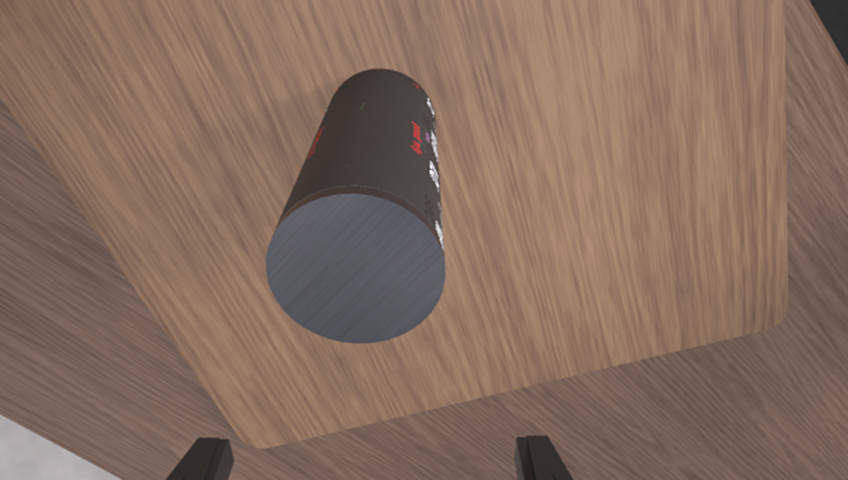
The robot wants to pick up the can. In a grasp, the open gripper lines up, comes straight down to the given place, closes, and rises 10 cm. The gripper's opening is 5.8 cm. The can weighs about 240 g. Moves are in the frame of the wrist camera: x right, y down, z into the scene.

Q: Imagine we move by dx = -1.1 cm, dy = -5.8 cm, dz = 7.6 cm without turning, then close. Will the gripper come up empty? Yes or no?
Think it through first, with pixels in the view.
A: Open fingertips: (275, 196) and (448, 195)
Their height above the table: 10.1 cm
Way in: clear.
The fingers overlap it by 3.3 cm from their tips.
Width at the pads: 5.0 cm
Once gripped, the pads press on it about 15° from head-on.
Weight: about 240 g
Center of mass: (371, 179), 1.0 cm horizontally from the middle of where it's gripped
The pads can hold that.
Answer: No
